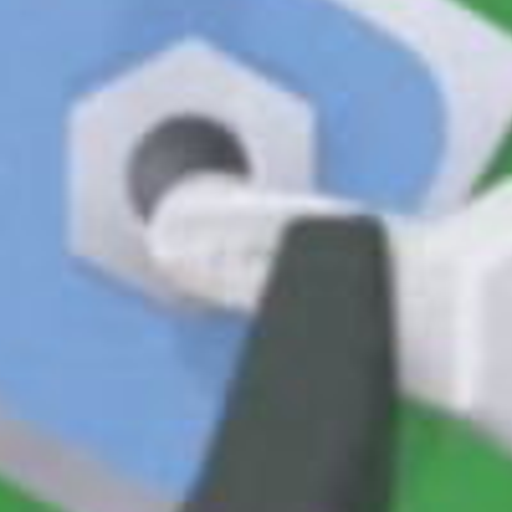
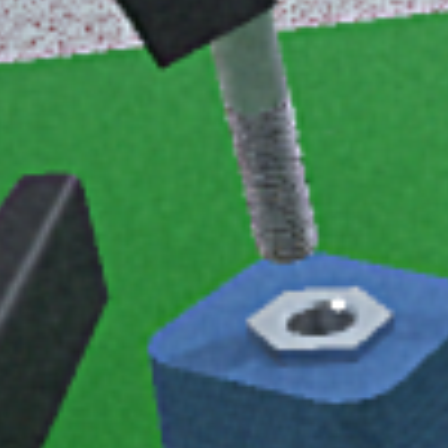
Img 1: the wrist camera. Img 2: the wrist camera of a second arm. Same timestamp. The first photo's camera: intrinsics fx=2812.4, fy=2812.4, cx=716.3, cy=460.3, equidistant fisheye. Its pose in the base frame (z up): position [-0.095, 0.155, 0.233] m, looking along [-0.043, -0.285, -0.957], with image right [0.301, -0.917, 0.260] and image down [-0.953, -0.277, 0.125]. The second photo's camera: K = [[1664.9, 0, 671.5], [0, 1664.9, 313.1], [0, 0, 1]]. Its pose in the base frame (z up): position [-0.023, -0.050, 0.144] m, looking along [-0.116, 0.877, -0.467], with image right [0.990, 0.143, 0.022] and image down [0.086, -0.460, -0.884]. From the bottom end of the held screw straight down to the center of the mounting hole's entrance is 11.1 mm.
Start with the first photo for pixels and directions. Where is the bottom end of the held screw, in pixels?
[205, 232]
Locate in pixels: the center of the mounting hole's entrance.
[190, 178]
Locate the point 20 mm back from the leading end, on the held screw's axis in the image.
[331, 267]
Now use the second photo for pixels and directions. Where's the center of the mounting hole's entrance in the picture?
[319, 317]
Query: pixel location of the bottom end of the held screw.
[287, 244]
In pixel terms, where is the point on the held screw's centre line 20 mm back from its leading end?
[262, 125]
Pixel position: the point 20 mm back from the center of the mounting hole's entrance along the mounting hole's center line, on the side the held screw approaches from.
[307, 180]
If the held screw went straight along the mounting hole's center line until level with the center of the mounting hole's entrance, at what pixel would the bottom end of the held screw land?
[294, 319]
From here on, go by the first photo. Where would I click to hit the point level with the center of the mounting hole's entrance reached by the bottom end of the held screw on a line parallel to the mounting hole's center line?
[192, 225]
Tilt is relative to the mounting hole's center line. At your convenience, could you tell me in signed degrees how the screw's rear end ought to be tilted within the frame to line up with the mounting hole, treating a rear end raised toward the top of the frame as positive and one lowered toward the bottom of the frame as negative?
+4°
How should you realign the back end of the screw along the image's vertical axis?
Tilt it up
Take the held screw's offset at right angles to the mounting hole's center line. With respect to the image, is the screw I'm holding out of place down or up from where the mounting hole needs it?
down
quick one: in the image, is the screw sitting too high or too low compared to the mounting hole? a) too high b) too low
b
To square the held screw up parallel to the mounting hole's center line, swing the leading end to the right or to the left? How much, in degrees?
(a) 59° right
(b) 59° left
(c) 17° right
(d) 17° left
c
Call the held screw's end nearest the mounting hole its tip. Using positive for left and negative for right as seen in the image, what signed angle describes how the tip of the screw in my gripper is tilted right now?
17°
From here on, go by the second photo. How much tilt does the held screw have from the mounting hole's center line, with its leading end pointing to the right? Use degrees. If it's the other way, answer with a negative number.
+5
